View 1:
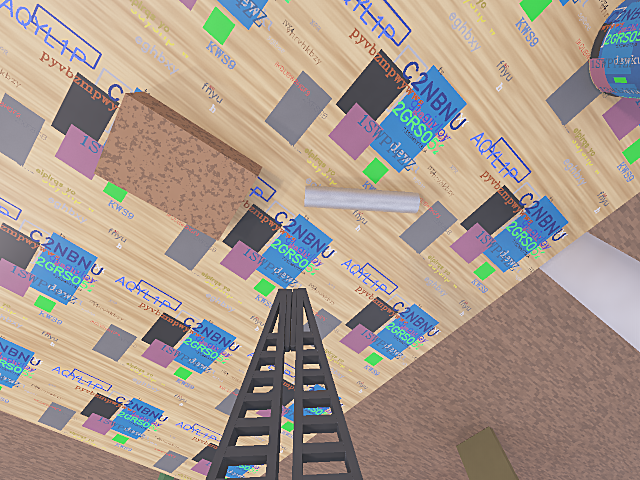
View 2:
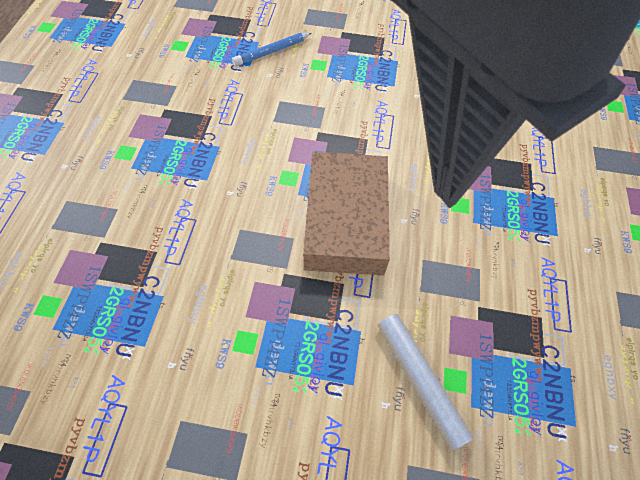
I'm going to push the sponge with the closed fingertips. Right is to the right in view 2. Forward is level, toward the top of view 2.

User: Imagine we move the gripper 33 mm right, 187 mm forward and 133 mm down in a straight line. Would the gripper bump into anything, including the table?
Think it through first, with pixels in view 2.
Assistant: Path of the gripper's tip: (444, 197) to (417, 119)
Height above the table: 169 mm to 36 mm
Nothing is in the way.
Answer: No
